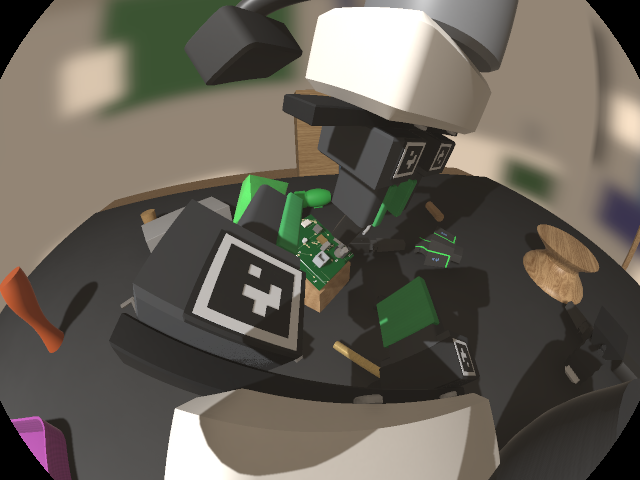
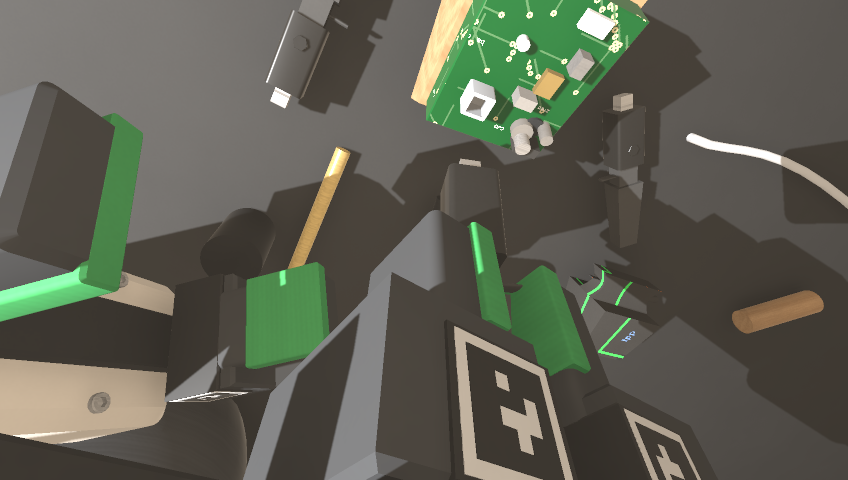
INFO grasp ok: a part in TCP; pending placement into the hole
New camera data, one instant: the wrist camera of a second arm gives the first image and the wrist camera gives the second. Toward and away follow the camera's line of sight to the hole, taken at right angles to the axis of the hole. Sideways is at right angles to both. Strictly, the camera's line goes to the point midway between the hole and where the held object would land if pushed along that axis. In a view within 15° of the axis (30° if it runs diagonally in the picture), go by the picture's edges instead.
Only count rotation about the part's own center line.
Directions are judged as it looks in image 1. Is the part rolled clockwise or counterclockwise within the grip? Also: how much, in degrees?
Counterclockwise, 26.7°
